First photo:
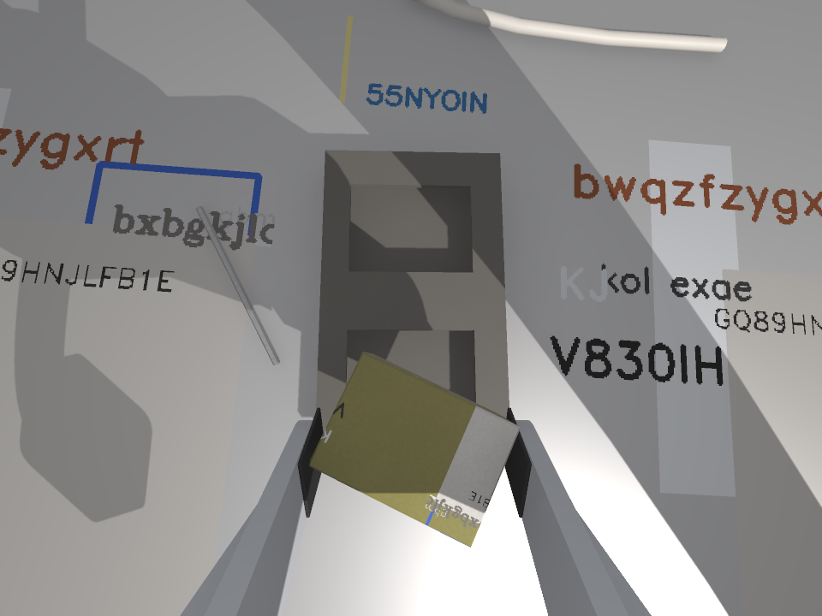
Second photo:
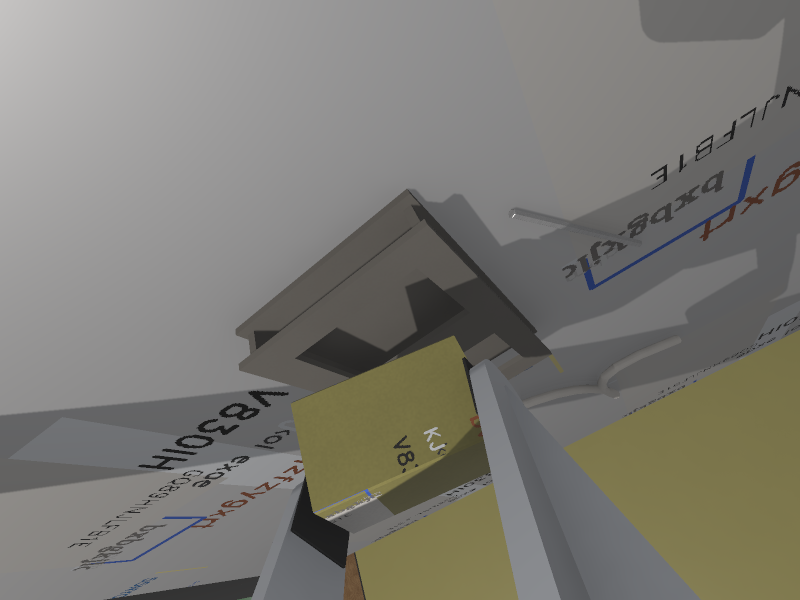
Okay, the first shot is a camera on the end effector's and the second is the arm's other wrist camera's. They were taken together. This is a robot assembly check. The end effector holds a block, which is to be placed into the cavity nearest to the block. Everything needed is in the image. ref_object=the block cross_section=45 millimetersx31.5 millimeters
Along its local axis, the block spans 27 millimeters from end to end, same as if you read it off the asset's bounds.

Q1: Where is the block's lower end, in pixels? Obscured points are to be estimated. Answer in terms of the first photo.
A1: (414, 427)
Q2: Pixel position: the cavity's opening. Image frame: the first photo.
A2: (411, 377)
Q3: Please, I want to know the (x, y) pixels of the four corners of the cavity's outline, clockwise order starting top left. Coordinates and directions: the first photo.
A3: (347, 329), (474, 330), (476, 427), (344, 428)
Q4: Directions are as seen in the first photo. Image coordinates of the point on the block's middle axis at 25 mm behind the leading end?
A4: (414, 444)
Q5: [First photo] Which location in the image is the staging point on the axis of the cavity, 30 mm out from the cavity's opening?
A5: (414, 381)
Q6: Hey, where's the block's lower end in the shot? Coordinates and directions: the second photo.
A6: (385, 392)
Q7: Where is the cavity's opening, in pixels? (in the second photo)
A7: (386, 334)
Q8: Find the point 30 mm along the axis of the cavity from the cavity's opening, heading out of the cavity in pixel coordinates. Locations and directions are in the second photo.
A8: (415, 410)
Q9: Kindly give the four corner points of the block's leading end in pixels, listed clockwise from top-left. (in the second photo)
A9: (292, 401), (451, 335), (458, 385), (329, 440)
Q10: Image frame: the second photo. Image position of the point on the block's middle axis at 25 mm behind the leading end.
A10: (417, 478)
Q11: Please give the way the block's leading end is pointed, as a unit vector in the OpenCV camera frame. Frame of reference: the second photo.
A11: [-0.34, -0.72, 0.61]
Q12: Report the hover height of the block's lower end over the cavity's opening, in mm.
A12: 26.9 mm
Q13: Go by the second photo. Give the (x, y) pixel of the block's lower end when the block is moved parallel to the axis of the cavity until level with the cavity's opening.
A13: (360, 320)
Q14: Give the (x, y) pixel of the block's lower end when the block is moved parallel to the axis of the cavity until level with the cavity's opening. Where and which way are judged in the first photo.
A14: (411, 416)
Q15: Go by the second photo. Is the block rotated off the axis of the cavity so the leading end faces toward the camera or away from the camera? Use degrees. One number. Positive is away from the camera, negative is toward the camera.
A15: 1
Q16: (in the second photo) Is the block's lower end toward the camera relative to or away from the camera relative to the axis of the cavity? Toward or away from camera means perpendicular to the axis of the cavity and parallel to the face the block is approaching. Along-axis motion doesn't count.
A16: Toward
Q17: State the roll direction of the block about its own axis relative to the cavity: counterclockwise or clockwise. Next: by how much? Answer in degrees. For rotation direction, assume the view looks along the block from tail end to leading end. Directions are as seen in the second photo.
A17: Clockwise, 25°
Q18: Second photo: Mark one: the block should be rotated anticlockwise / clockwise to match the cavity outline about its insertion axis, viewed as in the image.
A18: anticlockwise
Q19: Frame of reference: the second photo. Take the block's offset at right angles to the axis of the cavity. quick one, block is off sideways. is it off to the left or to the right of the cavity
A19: to the left
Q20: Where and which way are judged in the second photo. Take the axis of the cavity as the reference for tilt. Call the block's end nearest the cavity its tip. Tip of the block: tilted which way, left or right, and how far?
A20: 2° to the left
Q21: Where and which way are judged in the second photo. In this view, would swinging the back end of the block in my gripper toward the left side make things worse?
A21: No
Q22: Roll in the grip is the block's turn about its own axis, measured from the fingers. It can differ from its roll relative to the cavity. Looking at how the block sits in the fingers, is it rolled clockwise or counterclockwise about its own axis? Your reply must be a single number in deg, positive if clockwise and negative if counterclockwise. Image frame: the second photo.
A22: 25
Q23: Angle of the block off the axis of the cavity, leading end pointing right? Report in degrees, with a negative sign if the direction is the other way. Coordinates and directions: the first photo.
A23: 2
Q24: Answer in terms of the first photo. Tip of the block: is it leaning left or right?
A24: Right.
